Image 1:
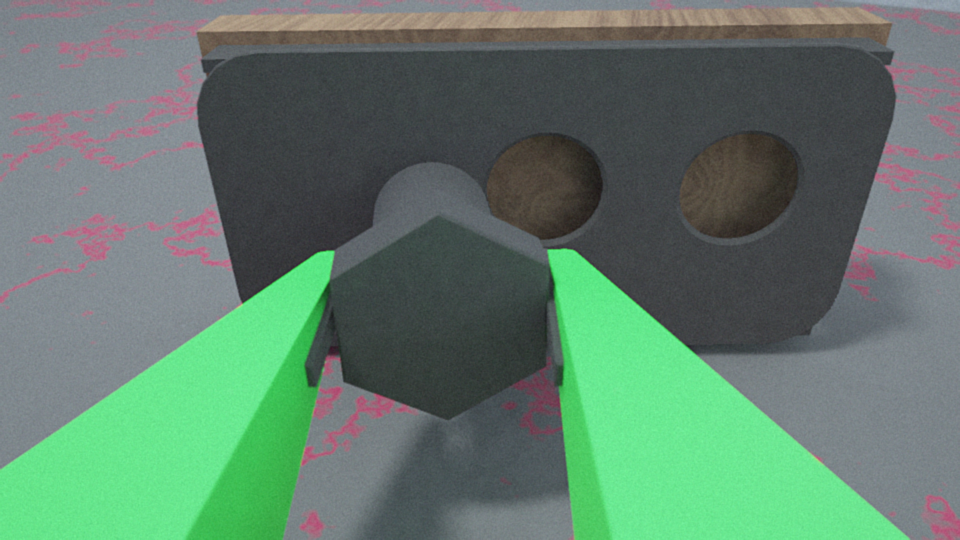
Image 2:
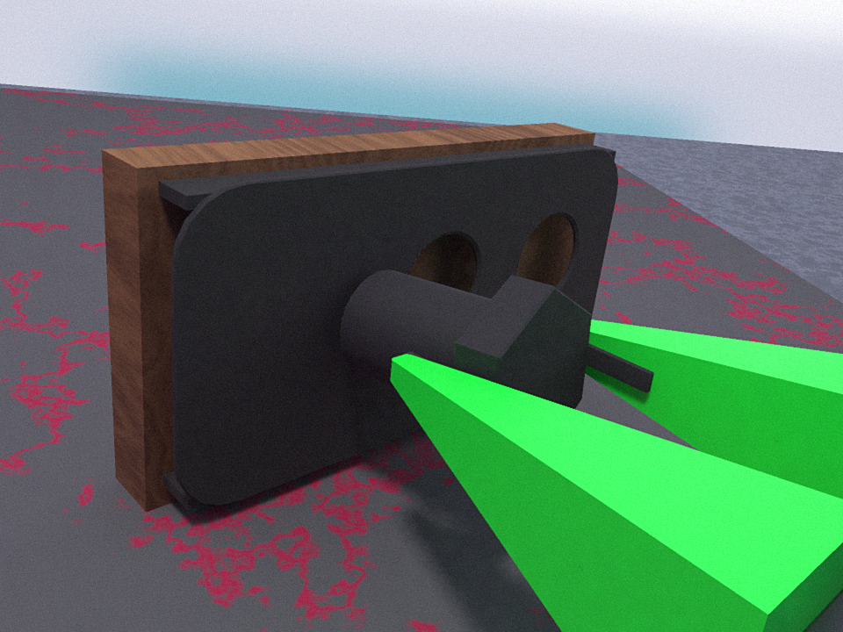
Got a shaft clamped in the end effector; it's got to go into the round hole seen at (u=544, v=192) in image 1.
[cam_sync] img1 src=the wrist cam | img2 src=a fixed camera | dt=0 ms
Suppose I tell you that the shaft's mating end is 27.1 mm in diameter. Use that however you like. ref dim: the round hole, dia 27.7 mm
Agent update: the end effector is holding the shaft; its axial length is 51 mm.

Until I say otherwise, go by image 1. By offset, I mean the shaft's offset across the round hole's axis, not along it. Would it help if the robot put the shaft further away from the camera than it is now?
No
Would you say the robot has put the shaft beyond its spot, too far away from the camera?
Yes
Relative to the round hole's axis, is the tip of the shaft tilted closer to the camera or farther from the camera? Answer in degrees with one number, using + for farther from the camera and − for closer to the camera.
+5
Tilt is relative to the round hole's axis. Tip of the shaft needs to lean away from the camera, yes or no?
No
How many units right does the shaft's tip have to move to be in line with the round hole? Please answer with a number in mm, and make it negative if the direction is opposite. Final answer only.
+27.0
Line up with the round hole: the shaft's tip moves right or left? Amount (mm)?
Right, 27.0 mm
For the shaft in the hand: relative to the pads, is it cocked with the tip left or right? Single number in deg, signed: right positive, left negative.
-7
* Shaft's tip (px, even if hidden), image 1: [431, 214]
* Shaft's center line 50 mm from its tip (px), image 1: [443, 323]
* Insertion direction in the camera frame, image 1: [0.01, -0.53, 0.85]
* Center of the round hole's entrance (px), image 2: [444, 283]
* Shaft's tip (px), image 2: [373, 320]
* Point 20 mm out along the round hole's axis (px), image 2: [497, 308]
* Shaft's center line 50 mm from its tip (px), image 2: [542, 379]
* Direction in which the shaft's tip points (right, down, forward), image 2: [-0.76, -0.24, 0.61]
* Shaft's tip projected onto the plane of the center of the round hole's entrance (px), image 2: [366, 316]
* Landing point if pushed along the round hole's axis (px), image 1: [432, 209]
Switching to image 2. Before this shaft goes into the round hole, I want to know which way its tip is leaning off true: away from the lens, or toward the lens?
Toward the lens
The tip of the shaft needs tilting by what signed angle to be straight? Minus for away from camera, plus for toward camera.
-3°
